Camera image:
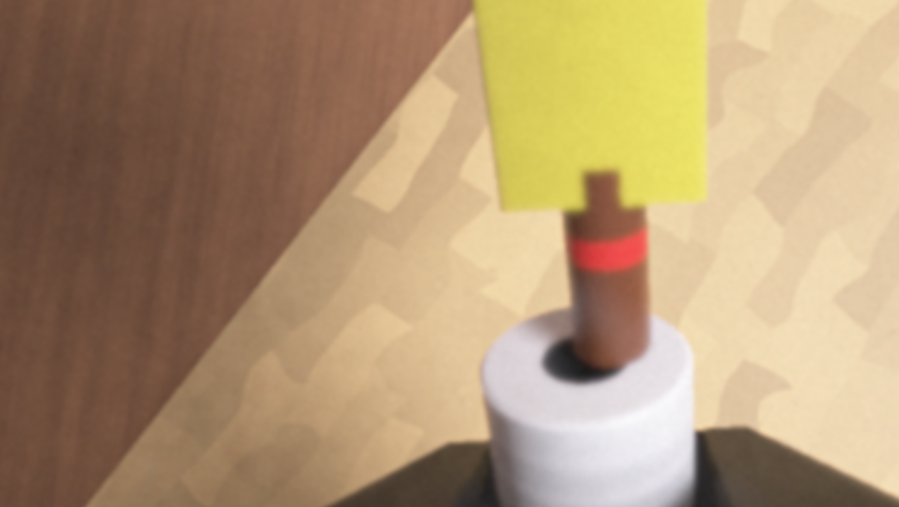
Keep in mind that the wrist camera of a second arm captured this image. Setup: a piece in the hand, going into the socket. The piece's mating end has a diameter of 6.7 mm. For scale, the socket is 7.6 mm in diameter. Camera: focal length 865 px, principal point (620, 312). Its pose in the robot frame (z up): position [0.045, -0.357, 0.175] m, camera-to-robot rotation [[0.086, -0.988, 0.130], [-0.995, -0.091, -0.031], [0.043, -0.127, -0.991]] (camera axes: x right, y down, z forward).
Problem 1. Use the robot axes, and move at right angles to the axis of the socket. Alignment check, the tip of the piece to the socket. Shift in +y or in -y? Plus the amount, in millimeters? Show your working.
Move right ≈ -2.4 mm, along [0.17, -0.99, 0.02]
Move away from the camera ≈ -1.3 mm, along [0.63, 0.09, -0.77]
y: -2.4 × -0.99 + -1.3 × 0.09 = 2.3 mm
Answer: 2.3 mm +y

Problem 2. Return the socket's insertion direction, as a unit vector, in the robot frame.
[-0.76, -0.14, -0.63]

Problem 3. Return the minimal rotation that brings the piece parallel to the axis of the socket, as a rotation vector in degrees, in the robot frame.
[0, 0, 0]

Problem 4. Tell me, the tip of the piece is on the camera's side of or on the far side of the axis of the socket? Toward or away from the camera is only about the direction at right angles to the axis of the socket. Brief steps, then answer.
Tip at (613, 345), socket at (585, 358)
Gap along the axis ≈ 0.2 mm
Pushed straight in, it lands at (613, 347)
Its miss has a component of 8.7 px away from the camera
Scale that way ≈ 6.71 px/mm
Offset = 8.7 / 6.71 = 1.3 mm
Answer: Far side

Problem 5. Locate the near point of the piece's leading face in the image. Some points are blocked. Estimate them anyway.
(615, 368)

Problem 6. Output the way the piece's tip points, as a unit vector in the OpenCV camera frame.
[0.05, 0.84, 0.53]

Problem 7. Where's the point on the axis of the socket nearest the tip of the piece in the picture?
(585, 356)

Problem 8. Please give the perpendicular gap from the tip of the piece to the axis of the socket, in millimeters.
2.8
